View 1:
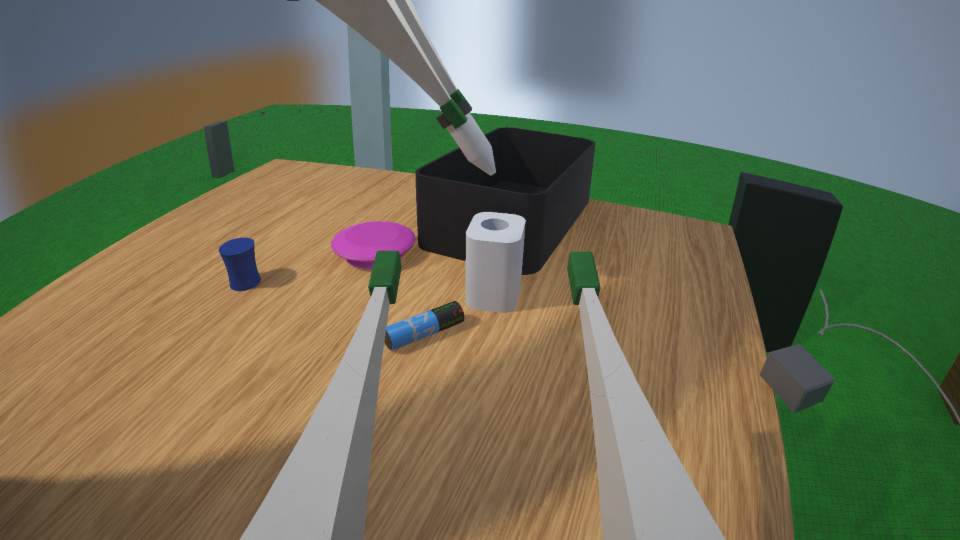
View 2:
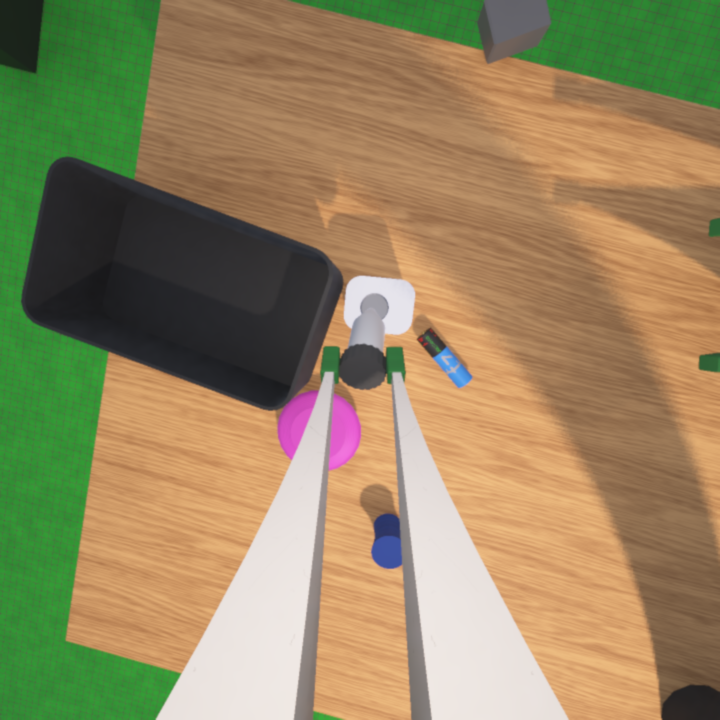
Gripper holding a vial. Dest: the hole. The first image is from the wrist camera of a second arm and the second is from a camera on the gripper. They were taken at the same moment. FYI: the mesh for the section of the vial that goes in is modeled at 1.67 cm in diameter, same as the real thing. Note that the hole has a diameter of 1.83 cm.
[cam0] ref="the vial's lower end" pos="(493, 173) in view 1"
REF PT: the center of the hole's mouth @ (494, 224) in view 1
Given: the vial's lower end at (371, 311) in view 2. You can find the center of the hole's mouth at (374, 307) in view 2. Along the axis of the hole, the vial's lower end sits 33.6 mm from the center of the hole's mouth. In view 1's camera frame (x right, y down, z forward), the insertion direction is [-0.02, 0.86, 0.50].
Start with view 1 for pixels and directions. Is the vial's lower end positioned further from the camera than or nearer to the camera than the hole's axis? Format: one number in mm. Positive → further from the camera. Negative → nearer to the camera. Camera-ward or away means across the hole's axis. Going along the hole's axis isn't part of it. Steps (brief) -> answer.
Leading end at (493, 173), hole at (494, 224)
Gap along the axis ≈ 33.6 mm
Pushed straight in, it lands at (491, 223)
Its miss has a component of 1.0 px further from the camera
Scale that way ≈ 0.65 px/mm
Offset = 1.0 / 0.65 = 1.5 mm
So: 1.5

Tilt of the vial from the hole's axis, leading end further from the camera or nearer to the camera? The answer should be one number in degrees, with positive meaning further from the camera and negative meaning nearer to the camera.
-6

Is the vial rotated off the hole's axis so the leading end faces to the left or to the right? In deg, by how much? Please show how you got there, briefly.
Leading end at (493, 173)
30 mm back along its center line: (466, 133)
If it were straight, that would be at (494, 126)
The difference has a component of 28.1 px to the left
At about 1.67 px/mm, that's 28.1 / 1.67 = 16.8 mm
Its upper end leans asin(16.8 / 30) = 34° that way, so its leading end points to the right
So: right, 34°
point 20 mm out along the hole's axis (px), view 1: (496, 195)
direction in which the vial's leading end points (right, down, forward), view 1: [0.54, 0.78, 0.32]
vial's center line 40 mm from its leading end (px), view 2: (363, 361)
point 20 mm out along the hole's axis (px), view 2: (374, 307)
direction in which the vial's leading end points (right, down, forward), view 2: [0.11, -0.67, 0.73]
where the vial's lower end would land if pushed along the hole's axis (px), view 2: (372, 311)
